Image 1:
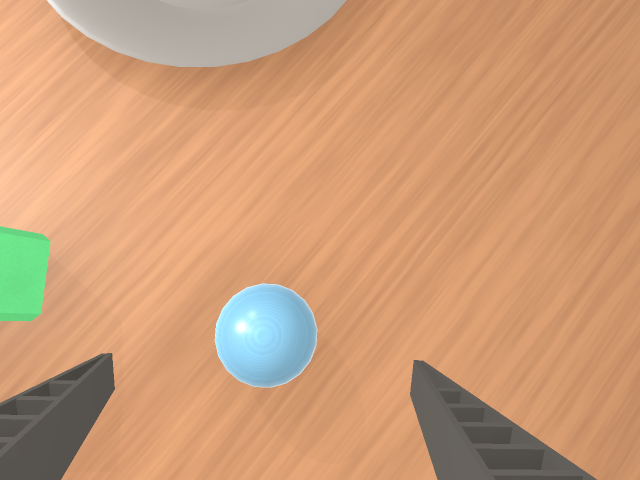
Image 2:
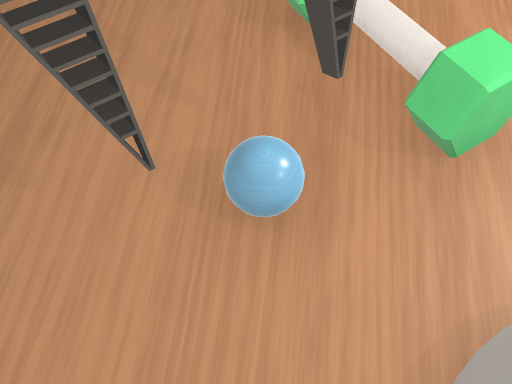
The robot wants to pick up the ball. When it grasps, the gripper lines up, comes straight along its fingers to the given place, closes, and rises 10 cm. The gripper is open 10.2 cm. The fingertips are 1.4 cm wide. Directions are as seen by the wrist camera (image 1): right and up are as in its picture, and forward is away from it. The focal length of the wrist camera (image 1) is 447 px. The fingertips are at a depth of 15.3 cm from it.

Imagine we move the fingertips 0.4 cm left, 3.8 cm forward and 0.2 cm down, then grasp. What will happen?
It's held firmly, and lifts cleanly.

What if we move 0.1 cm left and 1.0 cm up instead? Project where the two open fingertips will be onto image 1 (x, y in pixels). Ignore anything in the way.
(109, 340) and (407, 347)

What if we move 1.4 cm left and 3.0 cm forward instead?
(112, 349) and (362, 355)
